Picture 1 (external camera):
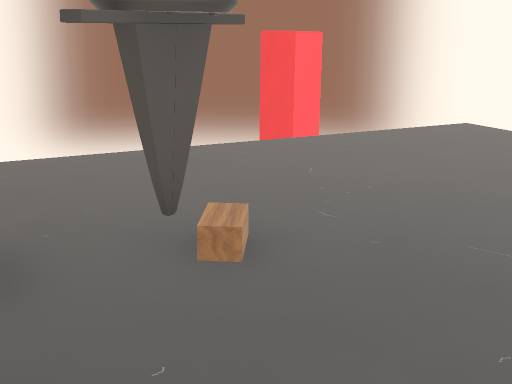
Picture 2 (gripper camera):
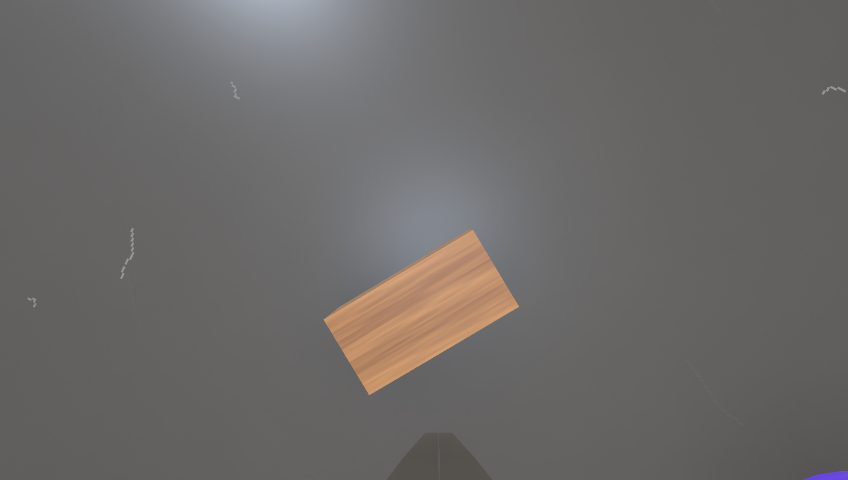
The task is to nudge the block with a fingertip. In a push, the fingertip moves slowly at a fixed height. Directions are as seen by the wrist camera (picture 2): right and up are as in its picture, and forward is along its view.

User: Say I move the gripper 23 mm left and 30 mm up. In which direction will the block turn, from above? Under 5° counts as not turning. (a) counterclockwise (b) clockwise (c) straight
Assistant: b
